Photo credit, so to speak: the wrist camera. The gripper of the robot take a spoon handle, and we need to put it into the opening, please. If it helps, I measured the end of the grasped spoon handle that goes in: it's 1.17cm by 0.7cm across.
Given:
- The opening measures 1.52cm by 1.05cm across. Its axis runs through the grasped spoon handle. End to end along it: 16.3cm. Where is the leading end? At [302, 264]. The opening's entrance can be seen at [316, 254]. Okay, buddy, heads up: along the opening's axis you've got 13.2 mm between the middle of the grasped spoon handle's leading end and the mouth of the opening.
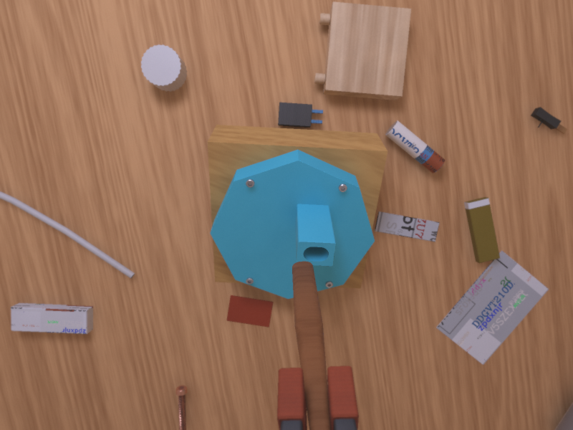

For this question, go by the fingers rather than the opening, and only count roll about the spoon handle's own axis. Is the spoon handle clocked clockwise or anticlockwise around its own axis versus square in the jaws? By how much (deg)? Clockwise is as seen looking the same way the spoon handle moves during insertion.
anticlockwise, 0.4 degrees
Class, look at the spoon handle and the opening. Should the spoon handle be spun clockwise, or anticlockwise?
clockwise
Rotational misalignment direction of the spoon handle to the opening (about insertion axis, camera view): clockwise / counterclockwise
counterclockwise
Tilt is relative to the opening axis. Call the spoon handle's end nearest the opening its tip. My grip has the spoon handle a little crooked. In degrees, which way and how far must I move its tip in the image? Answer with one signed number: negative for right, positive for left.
-1.8°
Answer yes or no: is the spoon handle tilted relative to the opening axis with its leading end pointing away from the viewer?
yes
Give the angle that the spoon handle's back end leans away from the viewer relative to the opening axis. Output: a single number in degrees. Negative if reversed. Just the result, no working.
-14.2
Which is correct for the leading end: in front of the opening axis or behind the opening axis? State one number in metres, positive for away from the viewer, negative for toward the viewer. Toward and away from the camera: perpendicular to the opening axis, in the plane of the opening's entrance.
-0.0030
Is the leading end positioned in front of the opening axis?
yes
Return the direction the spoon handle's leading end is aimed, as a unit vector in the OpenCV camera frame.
[0.00, -0.28, 0.96]
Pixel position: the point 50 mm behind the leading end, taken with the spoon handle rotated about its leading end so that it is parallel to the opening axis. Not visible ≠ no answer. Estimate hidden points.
[305, 333]
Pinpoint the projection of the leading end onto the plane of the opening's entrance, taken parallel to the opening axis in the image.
[301, 251]
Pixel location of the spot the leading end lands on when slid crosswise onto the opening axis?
[317, 268]
